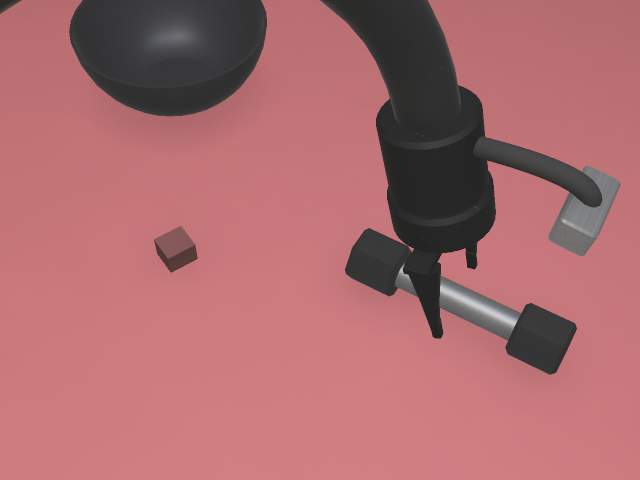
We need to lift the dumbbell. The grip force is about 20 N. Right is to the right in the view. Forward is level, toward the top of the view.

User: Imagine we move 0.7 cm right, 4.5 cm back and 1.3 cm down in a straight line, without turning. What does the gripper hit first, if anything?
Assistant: The dumbbell
